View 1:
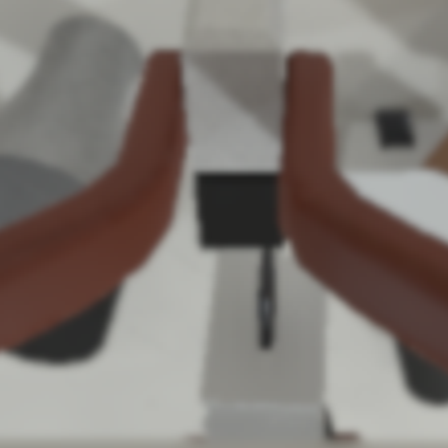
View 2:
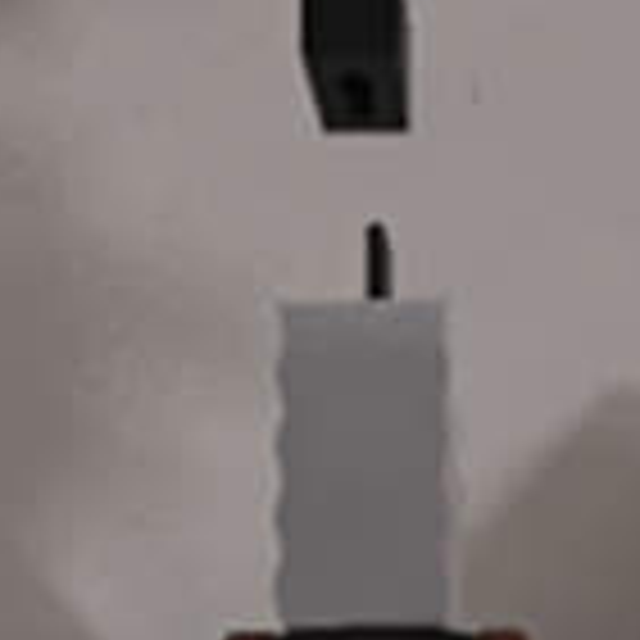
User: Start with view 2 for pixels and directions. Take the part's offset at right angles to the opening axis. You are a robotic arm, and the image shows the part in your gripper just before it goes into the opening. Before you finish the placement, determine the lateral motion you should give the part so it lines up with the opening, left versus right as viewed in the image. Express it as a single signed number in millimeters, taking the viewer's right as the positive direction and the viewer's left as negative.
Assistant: -2 mm

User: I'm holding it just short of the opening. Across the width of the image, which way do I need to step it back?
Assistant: To the left.

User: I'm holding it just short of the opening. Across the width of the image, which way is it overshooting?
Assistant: To the right.
